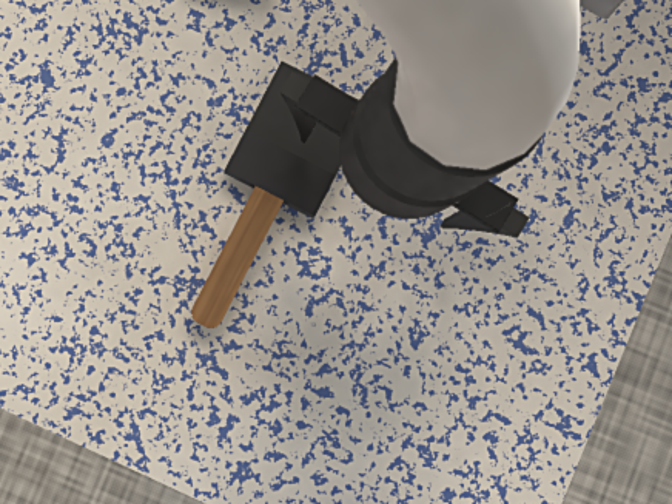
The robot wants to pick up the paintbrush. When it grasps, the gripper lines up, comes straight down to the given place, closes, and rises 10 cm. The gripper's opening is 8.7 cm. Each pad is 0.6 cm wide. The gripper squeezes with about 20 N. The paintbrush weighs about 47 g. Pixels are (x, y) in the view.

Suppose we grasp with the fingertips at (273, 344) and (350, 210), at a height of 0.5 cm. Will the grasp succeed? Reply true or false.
false
